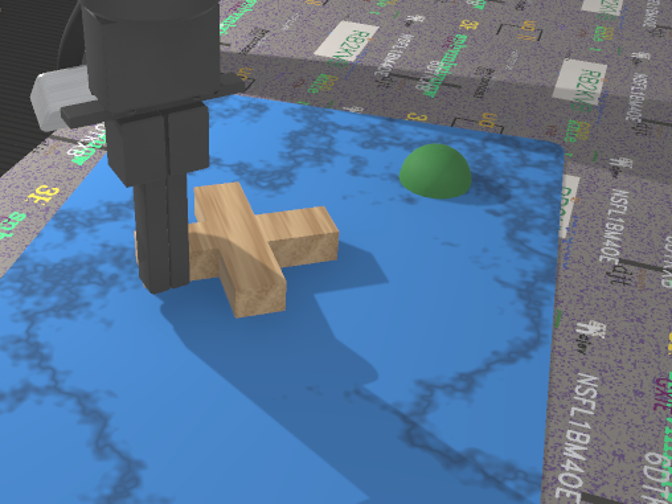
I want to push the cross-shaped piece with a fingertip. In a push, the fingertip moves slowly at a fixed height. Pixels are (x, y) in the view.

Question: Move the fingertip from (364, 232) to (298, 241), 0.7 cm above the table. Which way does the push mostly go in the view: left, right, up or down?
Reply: left

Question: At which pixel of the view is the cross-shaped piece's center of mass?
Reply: (237, 245)

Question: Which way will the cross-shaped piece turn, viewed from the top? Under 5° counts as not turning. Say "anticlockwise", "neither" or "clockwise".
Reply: neither
